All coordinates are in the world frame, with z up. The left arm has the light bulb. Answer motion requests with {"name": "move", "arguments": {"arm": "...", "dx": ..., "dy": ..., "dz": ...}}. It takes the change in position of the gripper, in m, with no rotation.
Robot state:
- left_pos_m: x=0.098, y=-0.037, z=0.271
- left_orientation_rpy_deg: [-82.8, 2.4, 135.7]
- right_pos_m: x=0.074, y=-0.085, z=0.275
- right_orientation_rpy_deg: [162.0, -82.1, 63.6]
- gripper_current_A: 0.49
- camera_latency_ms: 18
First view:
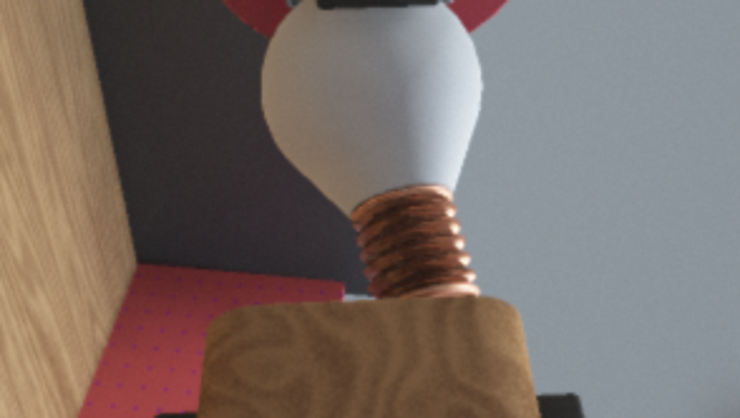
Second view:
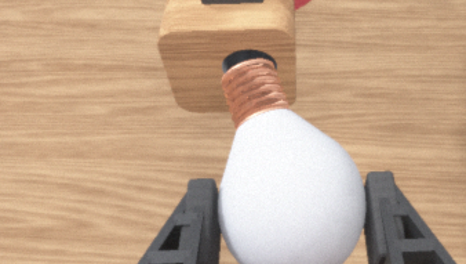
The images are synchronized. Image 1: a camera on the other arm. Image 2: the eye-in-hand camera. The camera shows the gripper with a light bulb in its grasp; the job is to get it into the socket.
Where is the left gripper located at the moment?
x=0.098, y=-0.037, z=0.271
